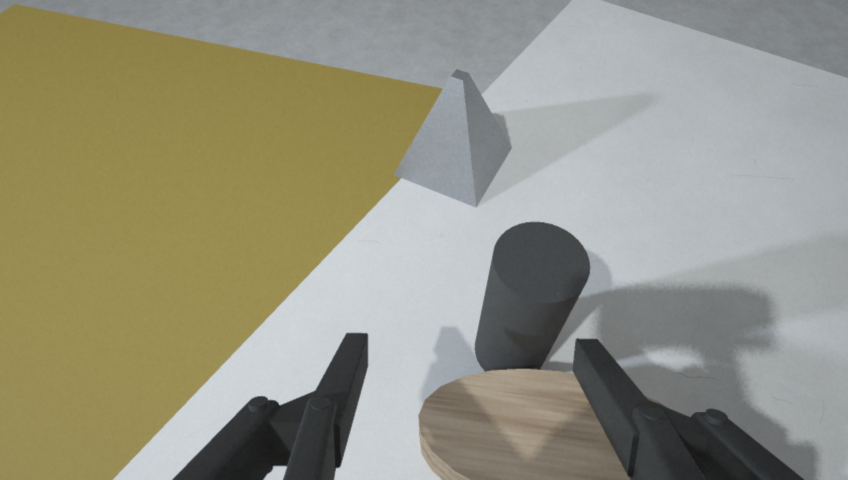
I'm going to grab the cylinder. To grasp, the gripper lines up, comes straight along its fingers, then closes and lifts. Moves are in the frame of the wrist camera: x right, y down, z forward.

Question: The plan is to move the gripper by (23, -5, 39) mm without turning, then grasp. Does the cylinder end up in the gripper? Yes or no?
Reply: Yes

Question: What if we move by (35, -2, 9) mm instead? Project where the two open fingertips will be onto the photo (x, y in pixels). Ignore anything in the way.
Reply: (471, 337) and (666, 342)

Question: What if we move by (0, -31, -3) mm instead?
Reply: (367, 255) and (576, 260)
